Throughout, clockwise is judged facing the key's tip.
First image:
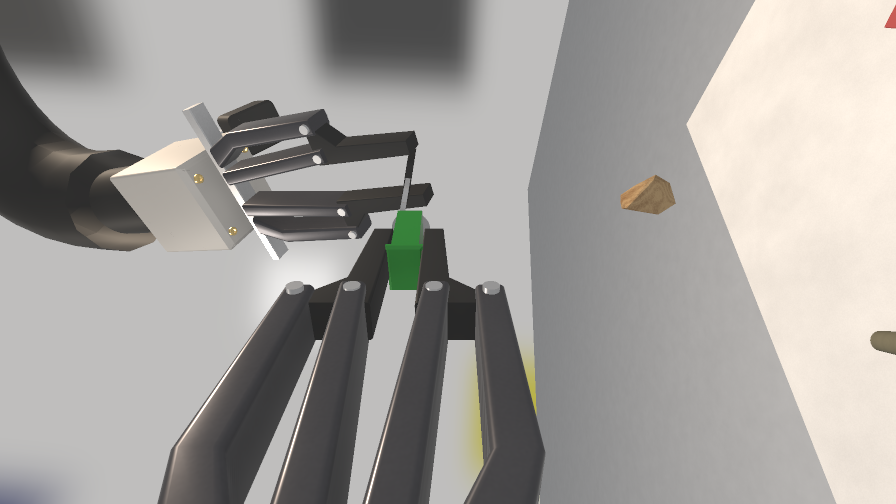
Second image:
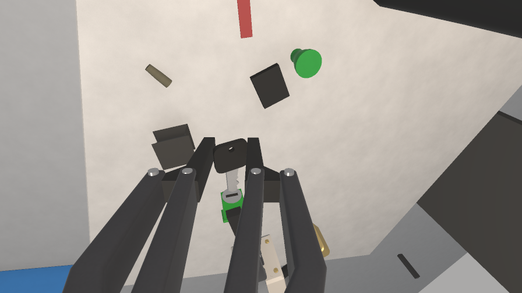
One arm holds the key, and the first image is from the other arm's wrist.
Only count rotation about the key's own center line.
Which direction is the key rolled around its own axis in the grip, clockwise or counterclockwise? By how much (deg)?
25° clockwise
